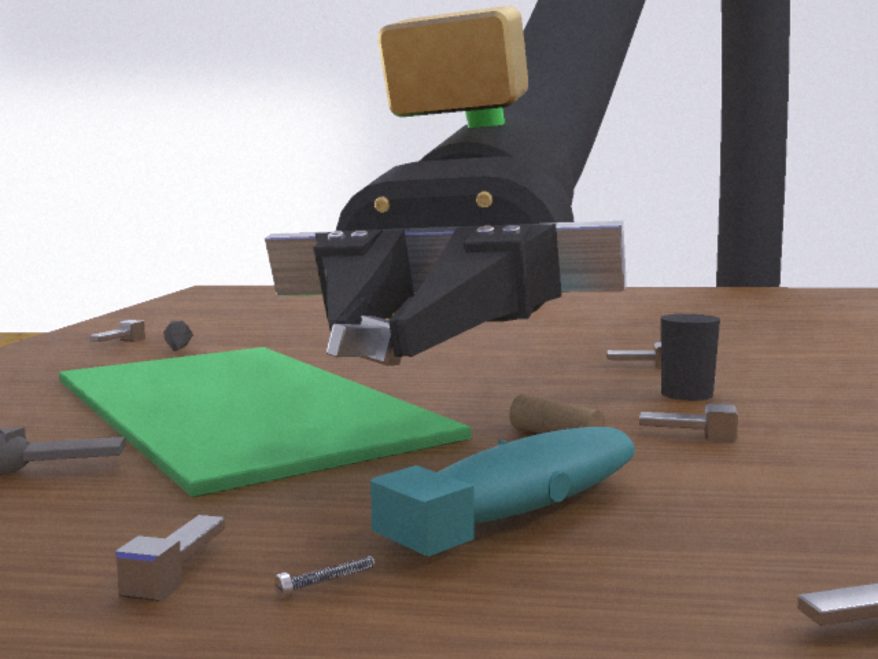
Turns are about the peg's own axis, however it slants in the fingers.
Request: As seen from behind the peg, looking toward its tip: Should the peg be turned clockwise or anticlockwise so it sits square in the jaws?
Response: clockwise
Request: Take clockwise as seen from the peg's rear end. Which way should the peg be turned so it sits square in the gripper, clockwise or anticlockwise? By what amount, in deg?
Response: 16 degrees clockwise
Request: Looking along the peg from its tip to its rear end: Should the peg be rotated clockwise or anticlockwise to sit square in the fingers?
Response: anticlockwise
